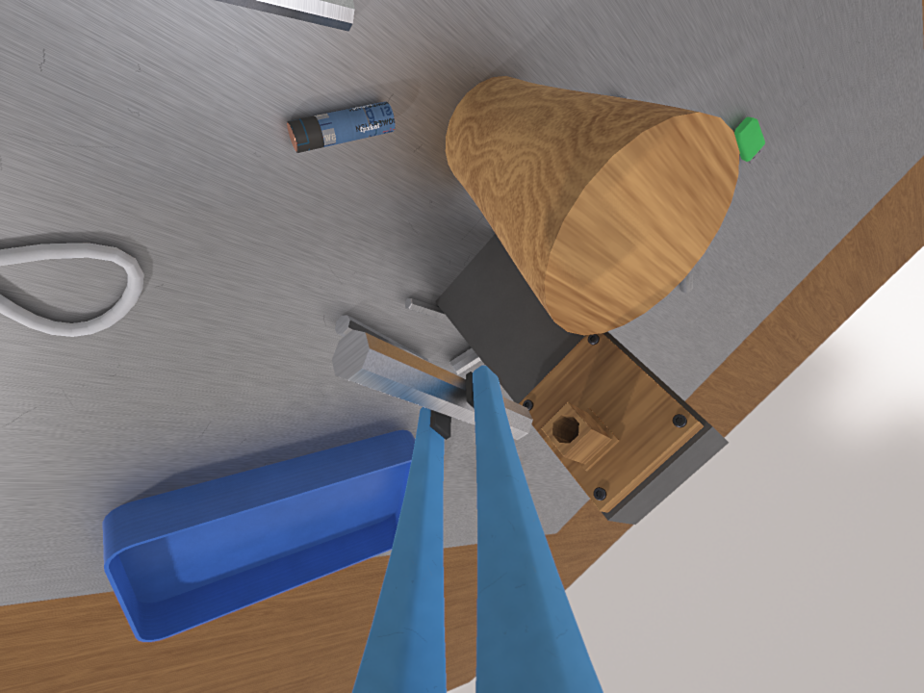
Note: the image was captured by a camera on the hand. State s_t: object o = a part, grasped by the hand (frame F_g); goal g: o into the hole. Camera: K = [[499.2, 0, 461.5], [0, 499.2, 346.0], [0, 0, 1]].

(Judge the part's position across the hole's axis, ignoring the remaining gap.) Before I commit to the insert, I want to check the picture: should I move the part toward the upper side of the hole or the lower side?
Move it toward the upper side in the picture.
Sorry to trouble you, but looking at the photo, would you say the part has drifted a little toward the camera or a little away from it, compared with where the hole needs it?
toward
